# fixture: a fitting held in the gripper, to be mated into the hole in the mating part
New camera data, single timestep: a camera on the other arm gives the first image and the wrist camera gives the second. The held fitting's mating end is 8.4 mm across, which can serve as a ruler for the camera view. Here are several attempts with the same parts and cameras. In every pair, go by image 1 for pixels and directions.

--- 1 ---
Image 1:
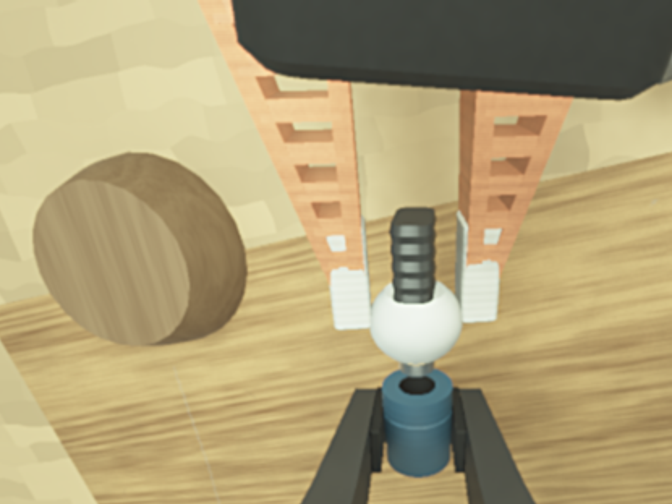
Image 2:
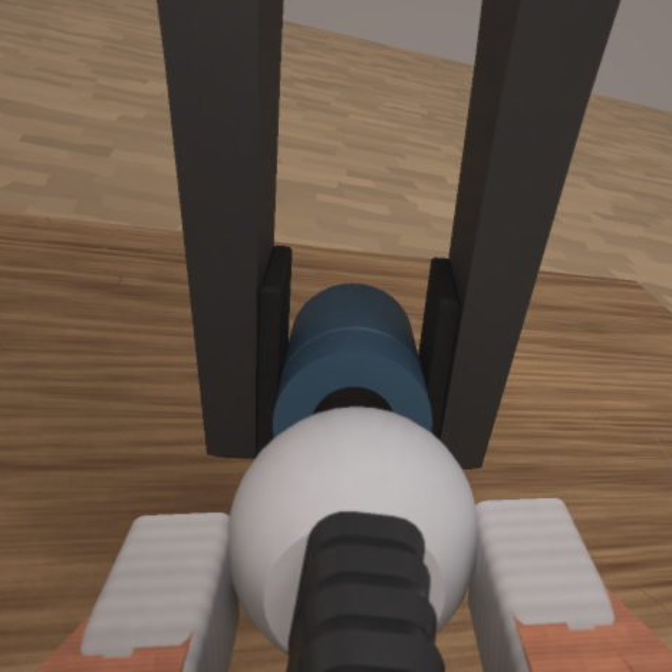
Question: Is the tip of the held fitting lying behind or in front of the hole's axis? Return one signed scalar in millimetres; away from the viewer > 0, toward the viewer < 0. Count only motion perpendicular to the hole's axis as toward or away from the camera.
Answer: 0.0
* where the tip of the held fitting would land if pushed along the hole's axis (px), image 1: (417, 384)
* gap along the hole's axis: 5.0 mm

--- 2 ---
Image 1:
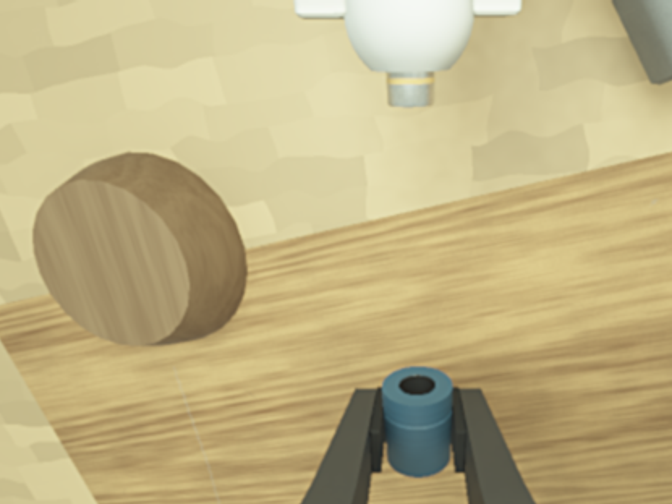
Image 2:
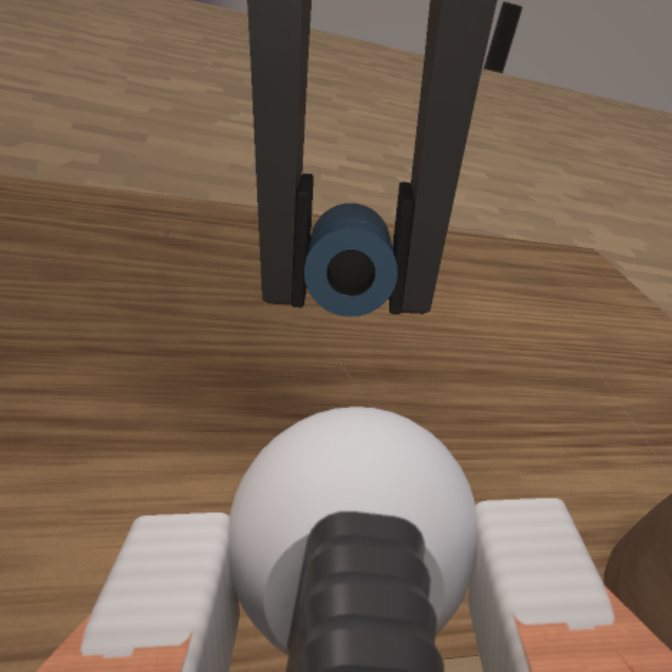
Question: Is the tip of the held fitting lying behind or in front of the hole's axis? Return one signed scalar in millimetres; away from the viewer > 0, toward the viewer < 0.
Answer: 0.0
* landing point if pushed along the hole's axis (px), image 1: (417, 384)
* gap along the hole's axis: 60.2 mm

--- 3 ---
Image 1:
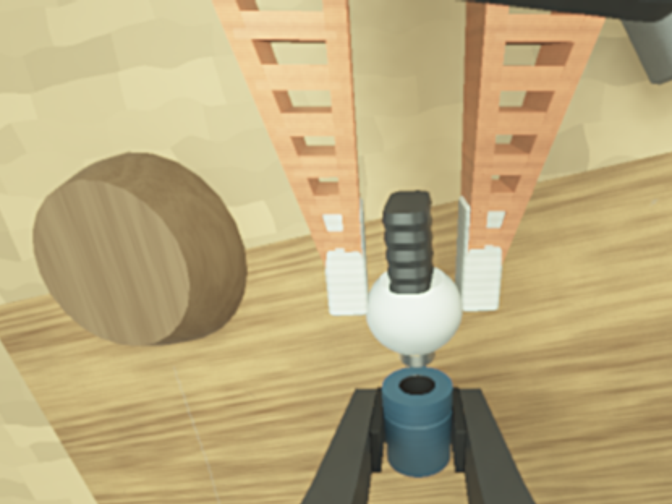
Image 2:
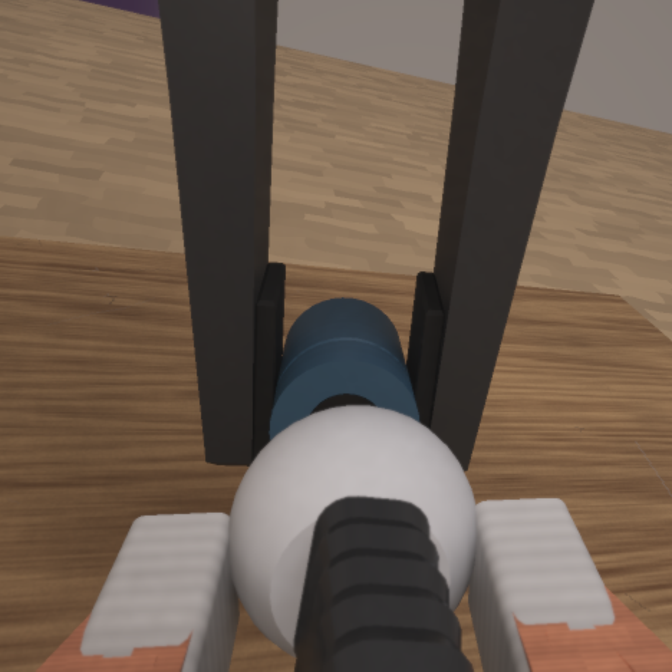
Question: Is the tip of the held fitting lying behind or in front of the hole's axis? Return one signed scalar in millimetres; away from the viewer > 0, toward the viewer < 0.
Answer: -1.6
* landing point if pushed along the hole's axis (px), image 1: (417, 388)
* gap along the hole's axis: 8.8 mm

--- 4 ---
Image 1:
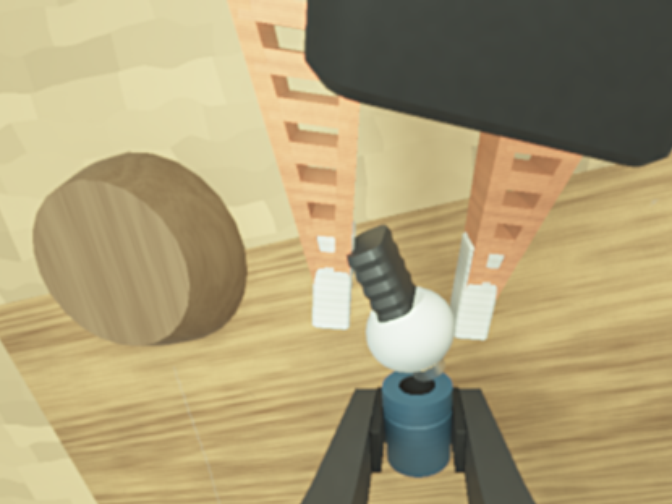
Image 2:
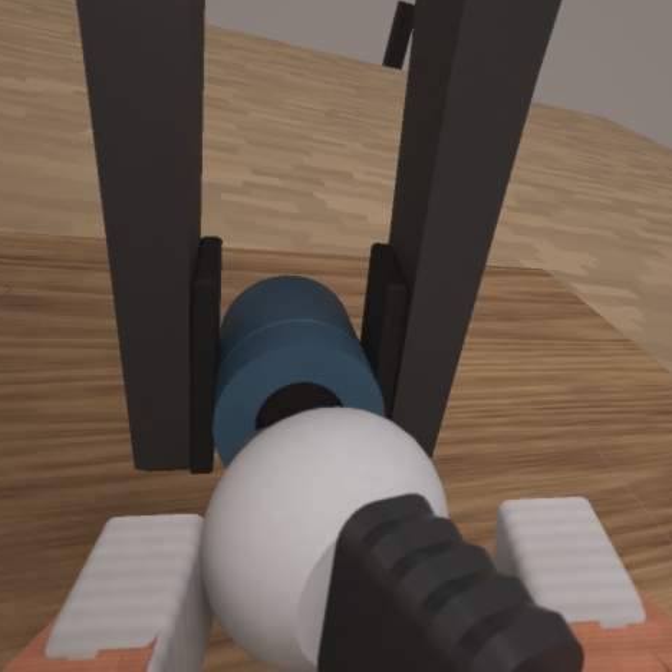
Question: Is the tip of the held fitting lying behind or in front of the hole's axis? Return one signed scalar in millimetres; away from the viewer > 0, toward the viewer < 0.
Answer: 3.1
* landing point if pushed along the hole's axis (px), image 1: (430, 377)
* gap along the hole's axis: 2.1 mm

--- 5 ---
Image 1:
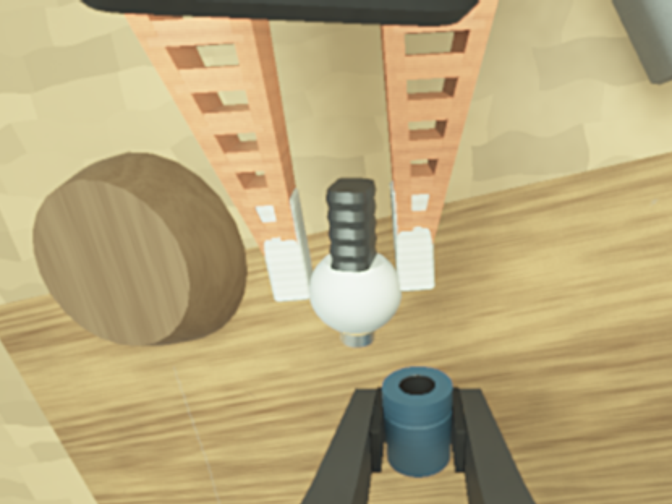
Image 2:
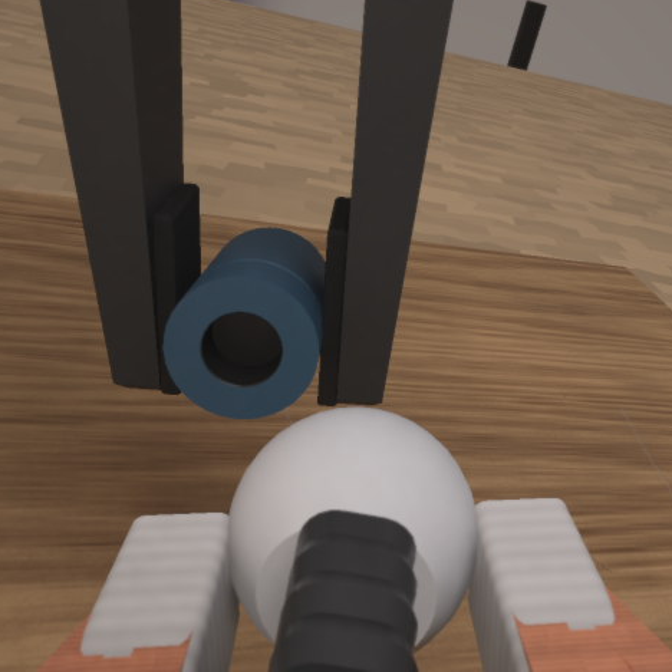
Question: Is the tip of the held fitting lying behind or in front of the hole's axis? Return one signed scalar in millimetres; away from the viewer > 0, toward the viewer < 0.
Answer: 6.9
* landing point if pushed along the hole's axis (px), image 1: (361, 373)
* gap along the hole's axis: 9.8 mm
